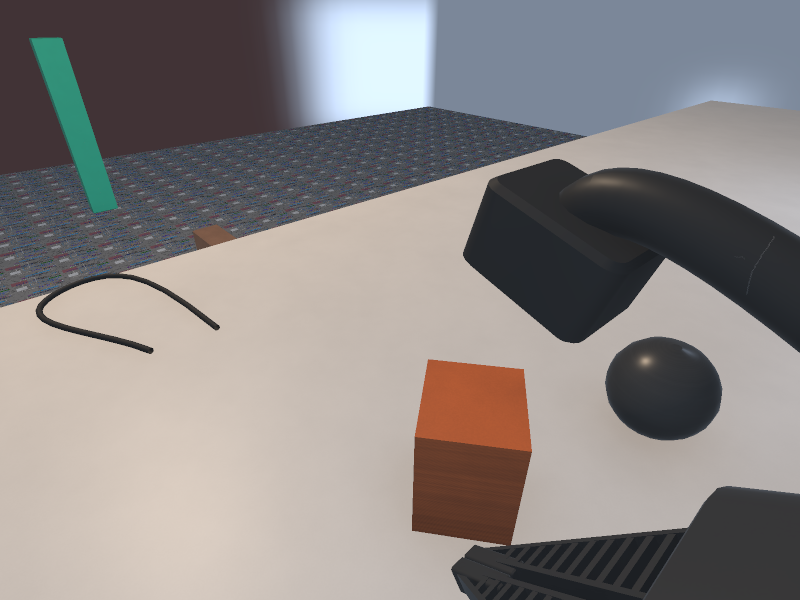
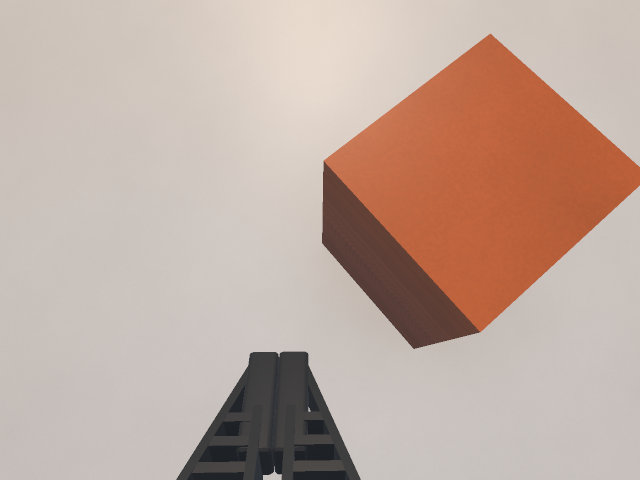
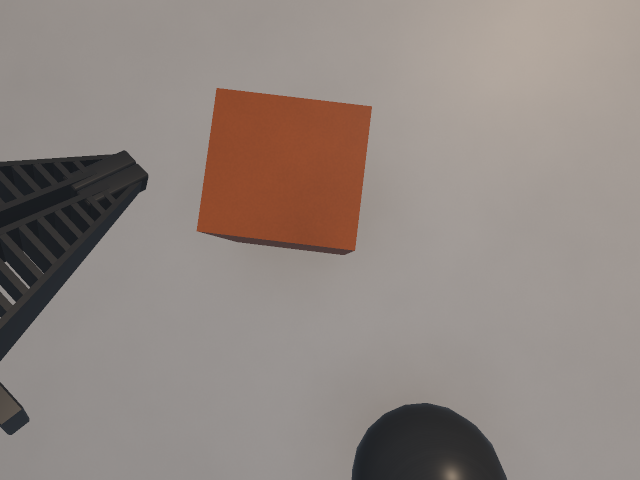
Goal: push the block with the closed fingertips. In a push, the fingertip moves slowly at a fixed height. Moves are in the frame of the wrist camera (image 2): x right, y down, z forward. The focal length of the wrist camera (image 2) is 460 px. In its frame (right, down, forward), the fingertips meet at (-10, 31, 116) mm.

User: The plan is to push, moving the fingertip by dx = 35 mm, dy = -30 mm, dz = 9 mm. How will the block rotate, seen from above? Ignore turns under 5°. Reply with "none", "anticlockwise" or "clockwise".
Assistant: none
